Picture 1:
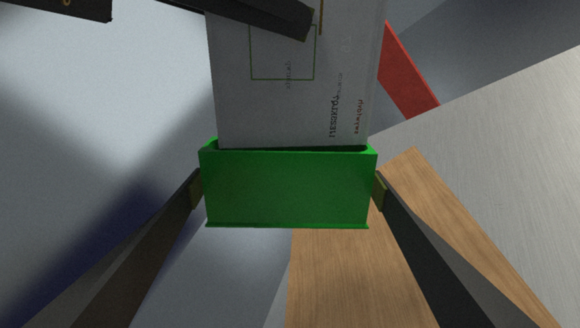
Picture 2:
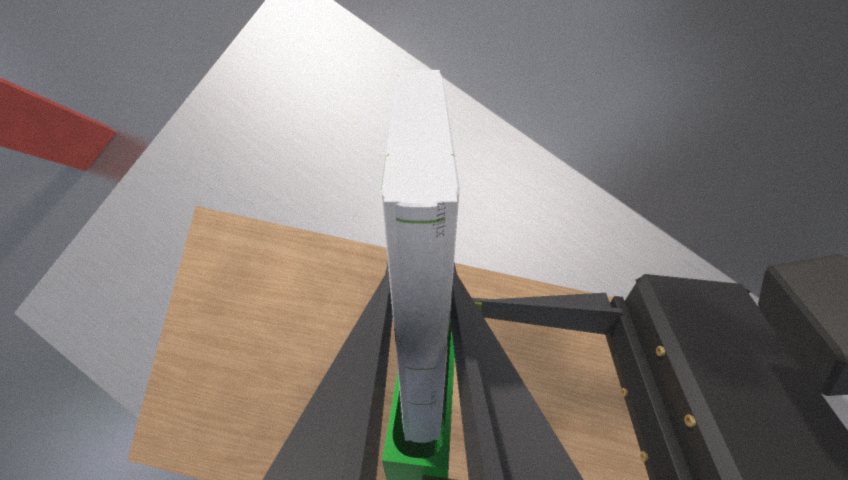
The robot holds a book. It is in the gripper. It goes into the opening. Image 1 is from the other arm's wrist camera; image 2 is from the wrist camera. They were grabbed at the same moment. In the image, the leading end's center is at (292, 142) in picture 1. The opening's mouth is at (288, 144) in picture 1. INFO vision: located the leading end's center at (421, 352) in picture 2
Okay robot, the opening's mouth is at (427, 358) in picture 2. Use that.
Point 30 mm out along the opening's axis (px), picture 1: (289, 89)
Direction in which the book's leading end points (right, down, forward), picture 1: [-0.02, 0.91, 0.41]
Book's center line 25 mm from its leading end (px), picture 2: (421, 322)
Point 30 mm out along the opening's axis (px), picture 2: (427, 321)
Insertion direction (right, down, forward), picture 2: [0.00, 0.74, 0.67]
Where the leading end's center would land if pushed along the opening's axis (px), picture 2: (421, 353)
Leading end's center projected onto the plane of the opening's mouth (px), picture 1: (292, 142)
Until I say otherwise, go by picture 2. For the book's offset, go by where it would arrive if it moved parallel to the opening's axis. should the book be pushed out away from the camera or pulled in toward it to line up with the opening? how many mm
pulled in toward the camera, 3 mm
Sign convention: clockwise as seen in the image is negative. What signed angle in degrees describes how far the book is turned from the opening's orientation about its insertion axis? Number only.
7
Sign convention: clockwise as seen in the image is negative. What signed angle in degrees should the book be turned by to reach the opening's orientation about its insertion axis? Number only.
-7
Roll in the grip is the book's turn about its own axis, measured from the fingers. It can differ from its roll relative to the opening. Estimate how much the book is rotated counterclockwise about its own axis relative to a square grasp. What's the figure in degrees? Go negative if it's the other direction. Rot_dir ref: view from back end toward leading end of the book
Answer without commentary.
0
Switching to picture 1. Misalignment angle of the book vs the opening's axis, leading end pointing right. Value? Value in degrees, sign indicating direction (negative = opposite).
0
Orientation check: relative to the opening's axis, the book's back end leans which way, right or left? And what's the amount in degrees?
0°
